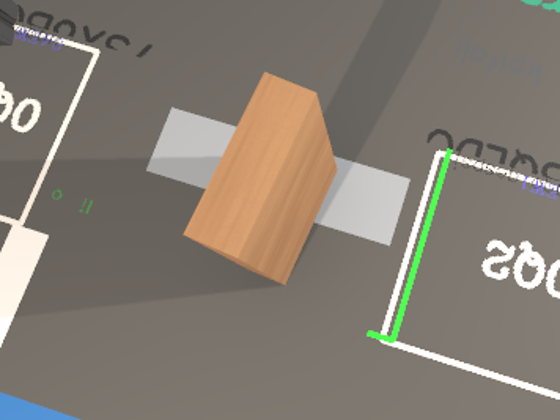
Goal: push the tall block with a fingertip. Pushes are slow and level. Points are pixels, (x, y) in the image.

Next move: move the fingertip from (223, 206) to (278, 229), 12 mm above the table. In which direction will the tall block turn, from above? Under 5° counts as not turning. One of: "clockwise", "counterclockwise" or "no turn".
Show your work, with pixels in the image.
In the image, it goes mostly right.
The center of mass is at (276, 195). Projected to the push's height, it's at (289, 213).
The push's line passes below the center of mass.
Pushing right, below the center of mass, turns it counterclockwise.
Answer: counterclockwise
